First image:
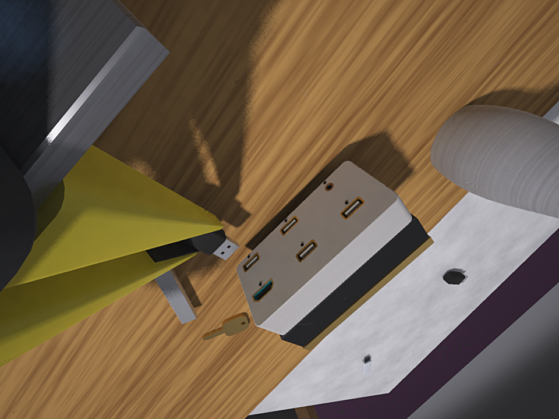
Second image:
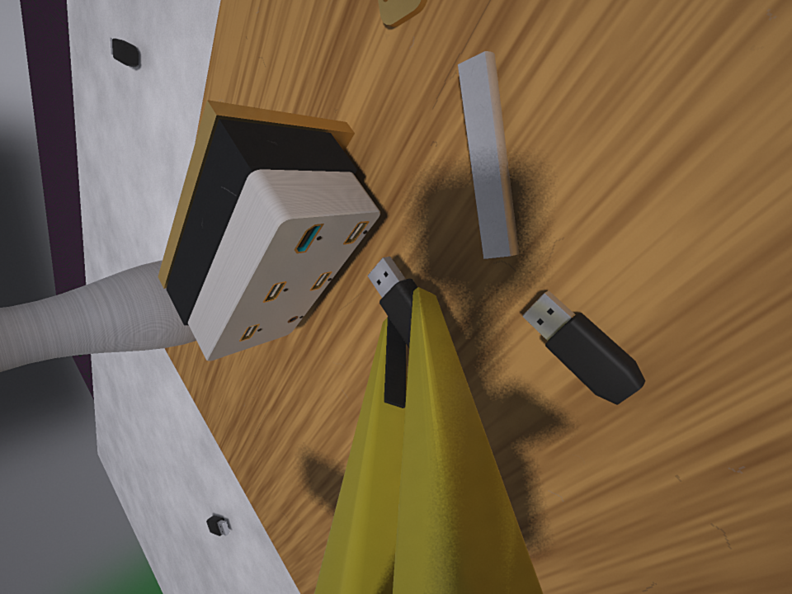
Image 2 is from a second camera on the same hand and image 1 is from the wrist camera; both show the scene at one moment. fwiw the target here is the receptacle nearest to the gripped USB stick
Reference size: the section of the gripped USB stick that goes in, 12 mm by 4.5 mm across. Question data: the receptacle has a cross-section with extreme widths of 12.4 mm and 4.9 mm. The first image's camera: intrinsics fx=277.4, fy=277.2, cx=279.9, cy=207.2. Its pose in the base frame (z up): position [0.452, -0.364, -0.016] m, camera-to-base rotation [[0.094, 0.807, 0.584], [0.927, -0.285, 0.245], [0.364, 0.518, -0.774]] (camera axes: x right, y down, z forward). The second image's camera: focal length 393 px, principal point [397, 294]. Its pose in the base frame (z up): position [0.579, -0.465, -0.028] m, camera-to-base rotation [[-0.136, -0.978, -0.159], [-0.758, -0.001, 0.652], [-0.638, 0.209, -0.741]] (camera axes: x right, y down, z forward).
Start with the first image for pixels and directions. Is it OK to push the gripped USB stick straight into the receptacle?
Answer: Yes. It's lined up and straight, so slide it straight in.
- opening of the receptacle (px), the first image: [251, 262]
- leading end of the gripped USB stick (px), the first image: [231, 251]
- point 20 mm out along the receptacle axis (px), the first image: [228, 249]
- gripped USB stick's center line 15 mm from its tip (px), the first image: [212, 240]
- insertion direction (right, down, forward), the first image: [0.61, 0.50, 0.62]
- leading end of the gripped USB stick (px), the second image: [378, 265]
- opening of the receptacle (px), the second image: [355, 233]
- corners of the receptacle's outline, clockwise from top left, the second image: [359, 223], [367, 222], [353, 242], [344, 243]
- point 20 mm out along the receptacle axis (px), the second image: [382, 271]
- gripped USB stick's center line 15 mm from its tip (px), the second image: [399, 296]
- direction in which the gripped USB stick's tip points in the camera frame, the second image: [-0.54, -0.80, 0.24]
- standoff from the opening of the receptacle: 17.1 mm
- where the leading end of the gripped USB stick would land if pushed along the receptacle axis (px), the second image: [356, 233]
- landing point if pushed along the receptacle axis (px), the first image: [251, 262]

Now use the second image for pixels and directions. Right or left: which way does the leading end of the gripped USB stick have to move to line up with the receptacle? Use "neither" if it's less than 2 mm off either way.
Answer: neither
